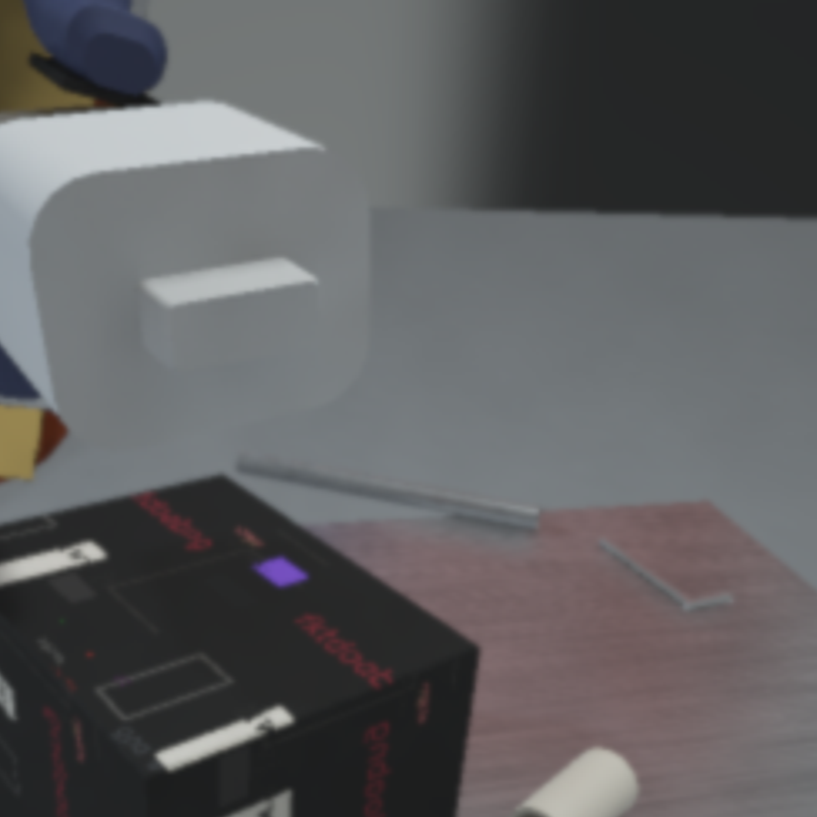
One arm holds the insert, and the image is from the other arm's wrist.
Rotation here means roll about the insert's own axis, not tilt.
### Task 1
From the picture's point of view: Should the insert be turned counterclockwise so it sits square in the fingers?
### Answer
no
